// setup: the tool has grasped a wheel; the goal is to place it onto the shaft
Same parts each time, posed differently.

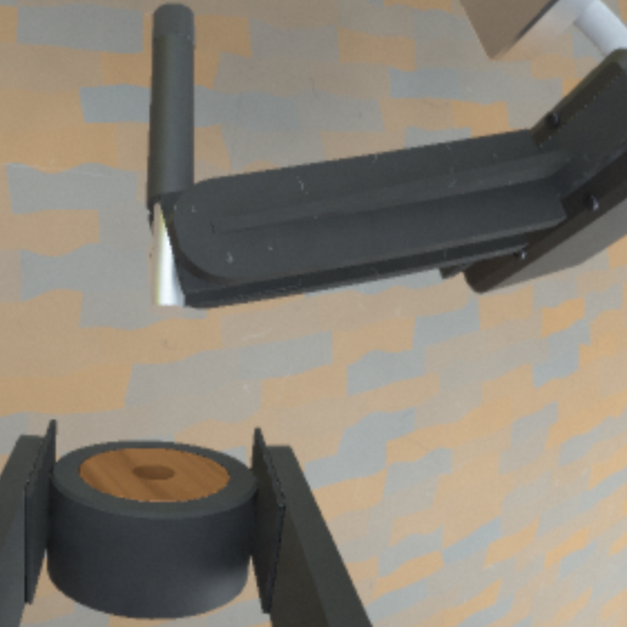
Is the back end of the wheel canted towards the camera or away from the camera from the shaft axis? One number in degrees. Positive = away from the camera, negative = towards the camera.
30.6
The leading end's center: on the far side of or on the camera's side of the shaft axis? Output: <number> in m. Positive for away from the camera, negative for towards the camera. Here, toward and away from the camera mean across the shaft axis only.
-0.0016
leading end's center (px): (154, 472)
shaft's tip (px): (166, 310)
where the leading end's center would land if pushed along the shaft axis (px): (161, 307)

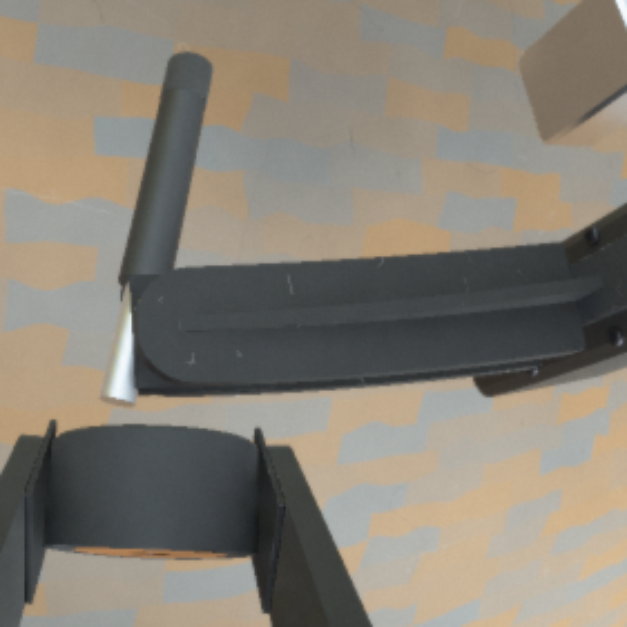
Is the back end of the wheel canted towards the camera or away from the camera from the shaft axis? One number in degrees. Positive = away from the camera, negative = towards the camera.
-2.3
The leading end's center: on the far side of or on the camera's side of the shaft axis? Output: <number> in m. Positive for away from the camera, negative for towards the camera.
0.0020
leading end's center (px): (154, 446)
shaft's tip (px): (117, 401)
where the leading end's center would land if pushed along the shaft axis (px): (161, 413)

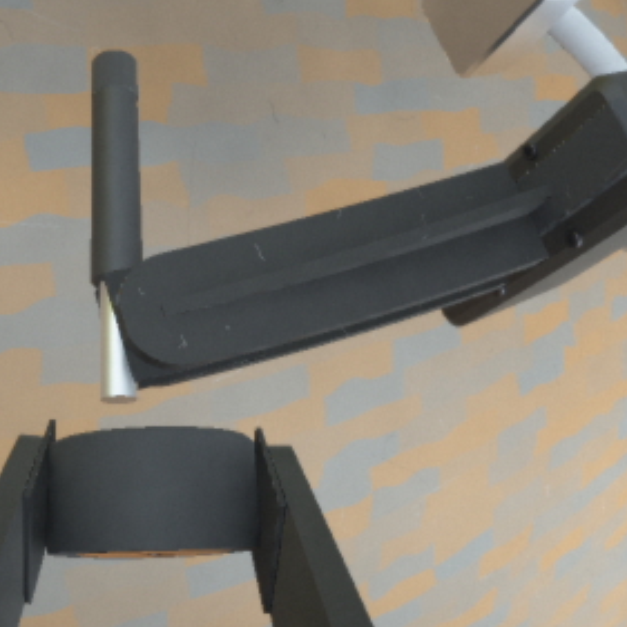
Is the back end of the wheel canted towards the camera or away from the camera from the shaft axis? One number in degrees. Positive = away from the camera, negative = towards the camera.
0.0
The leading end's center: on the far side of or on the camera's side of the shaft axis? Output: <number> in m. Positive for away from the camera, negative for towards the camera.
0.0027
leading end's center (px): (151, 446)
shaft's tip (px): (118, 399)
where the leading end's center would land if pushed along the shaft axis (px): (149, 402)

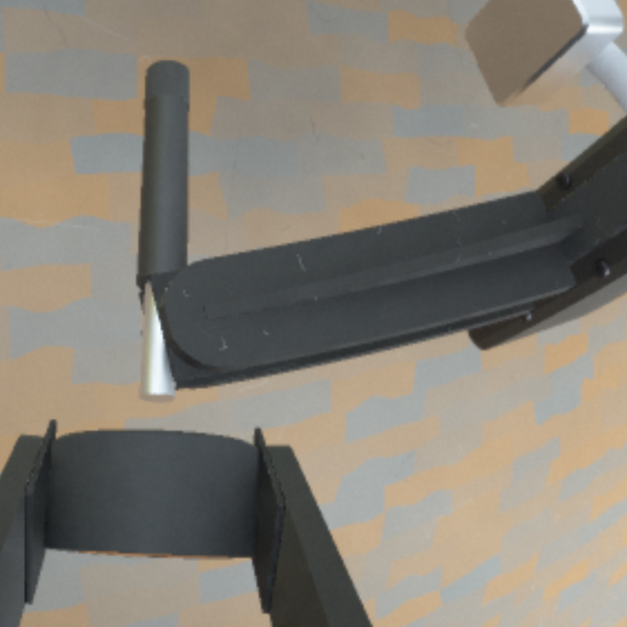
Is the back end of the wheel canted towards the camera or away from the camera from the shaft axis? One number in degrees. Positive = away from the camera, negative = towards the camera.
2.0
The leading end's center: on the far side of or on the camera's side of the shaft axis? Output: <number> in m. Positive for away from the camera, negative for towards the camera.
-0.0018
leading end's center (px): (155, 447)
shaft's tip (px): (157, 397)
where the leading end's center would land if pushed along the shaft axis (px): (157, 395)

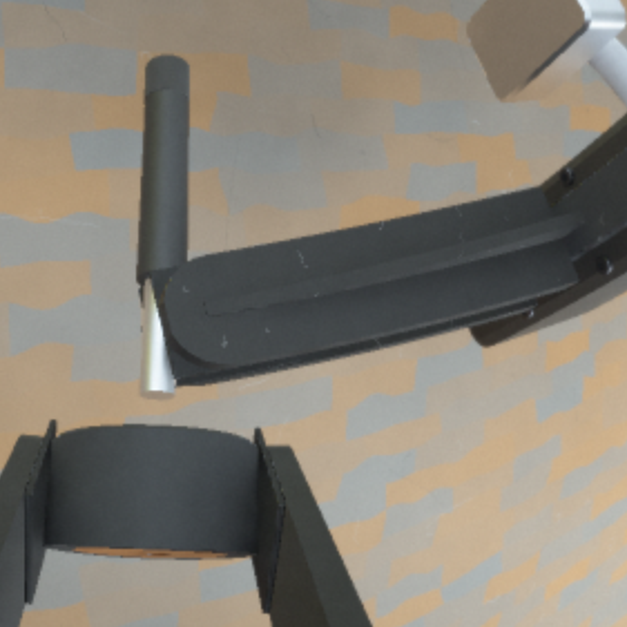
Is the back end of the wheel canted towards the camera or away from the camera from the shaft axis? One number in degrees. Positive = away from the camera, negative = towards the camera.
0.0
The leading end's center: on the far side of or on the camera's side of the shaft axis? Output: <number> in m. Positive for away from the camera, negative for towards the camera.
0.0000
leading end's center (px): (154, 446)
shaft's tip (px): (157, 395)
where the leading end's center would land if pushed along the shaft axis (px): (157, 395)

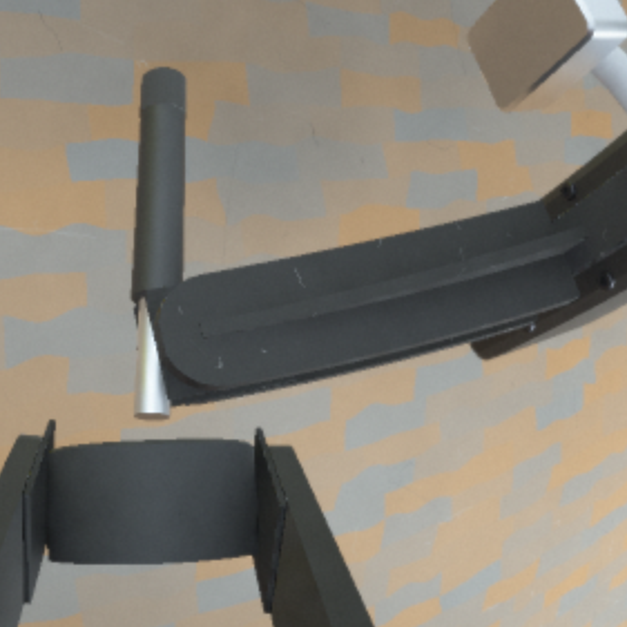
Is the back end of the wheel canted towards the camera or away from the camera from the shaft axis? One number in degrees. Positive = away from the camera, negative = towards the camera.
5.4
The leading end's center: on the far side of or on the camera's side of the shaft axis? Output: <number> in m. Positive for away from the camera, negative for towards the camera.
0.0000
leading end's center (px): (150, 450)
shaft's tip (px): (151, 416)
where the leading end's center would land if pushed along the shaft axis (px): (151, 416)

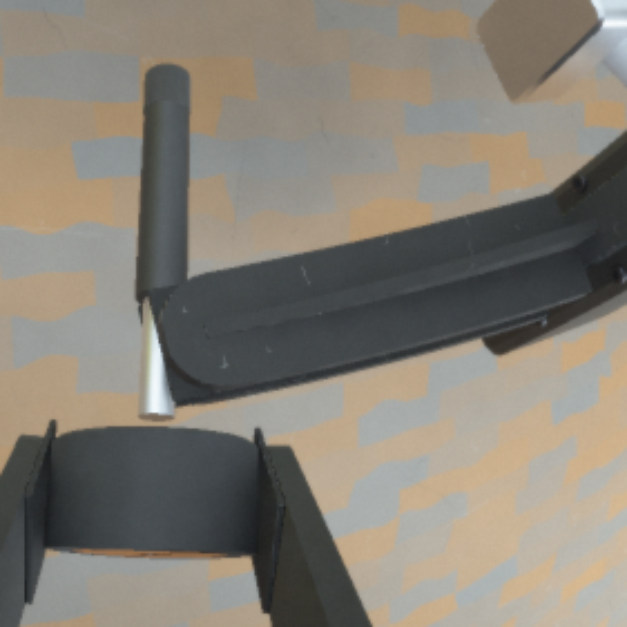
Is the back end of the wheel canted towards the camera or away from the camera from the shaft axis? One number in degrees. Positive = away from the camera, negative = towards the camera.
0.1
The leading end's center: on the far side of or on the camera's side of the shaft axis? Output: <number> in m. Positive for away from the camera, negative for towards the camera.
0.0018
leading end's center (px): (154, 446)
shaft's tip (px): (156, 417)
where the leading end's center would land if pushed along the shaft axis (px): (155, 419)

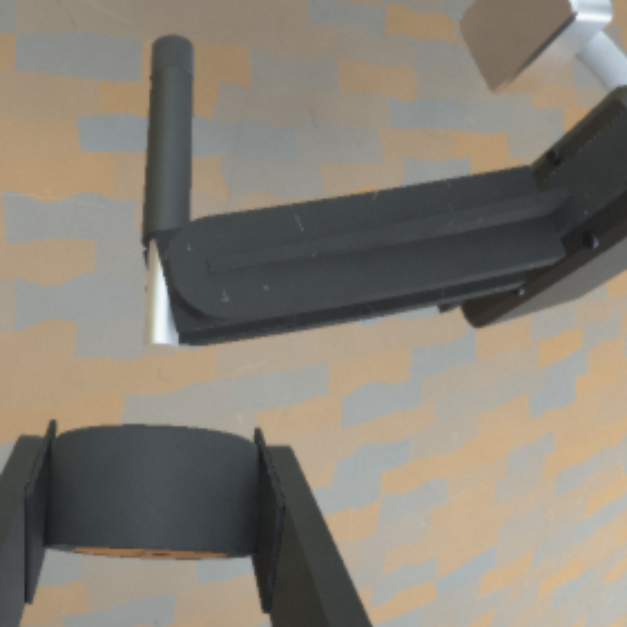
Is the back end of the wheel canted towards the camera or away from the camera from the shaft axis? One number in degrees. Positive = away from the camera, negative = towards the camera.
1.3
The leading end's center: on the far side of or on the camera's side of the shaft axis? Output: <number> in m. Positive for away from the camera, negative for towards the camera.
-0.0021
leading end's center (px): (154, 446)
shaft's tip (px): (160, 348)
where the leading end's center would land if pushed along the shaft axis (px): (160, 345)
